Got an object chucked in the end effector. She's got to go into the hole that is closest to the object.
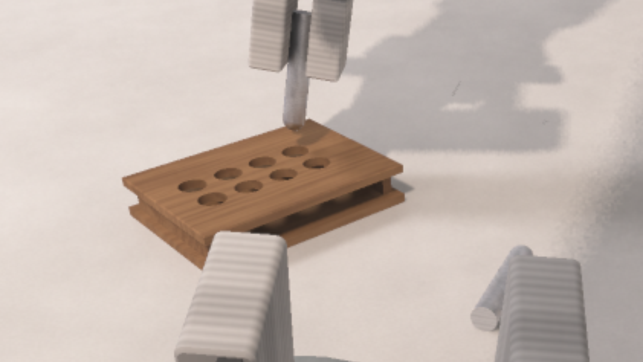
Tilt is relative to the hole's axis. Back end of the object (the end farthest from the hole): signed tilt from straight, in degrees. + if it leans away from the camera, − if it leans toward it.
6°
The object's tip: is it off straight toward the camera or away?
Toward, by 6°.
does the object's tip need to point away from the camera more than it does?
yes
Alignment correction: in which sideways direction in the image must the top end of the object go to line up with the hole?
Left
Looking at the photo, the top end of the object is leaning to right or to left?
right
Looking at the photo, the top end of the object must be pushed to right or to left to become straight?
left
